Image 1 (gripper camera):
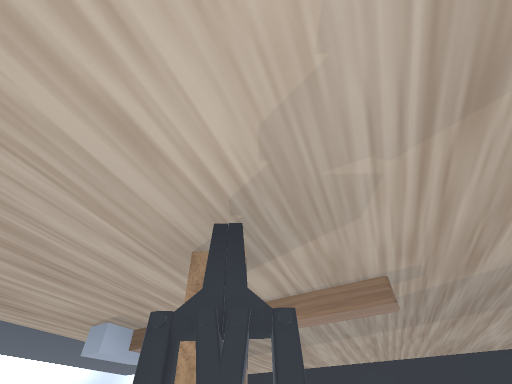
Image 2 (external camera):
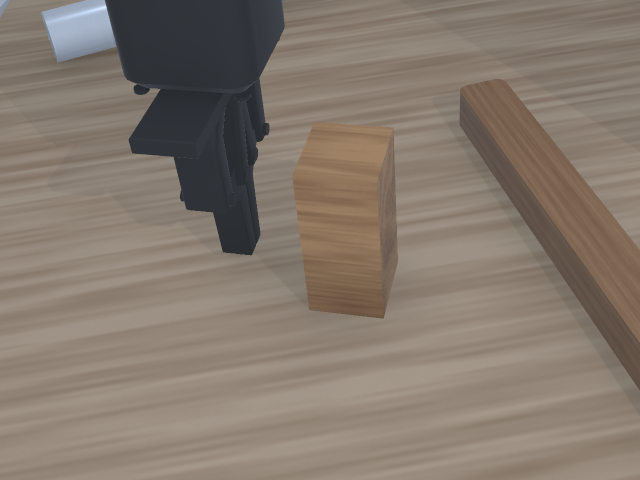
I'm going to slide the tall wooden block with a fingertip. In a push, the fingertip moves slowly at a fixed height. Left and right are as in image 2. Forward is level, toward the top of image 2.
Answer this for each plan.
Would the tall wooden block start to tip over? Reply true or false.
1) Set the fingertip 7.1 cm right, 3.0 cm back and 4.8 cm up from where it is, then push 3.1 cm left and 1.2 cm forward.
true
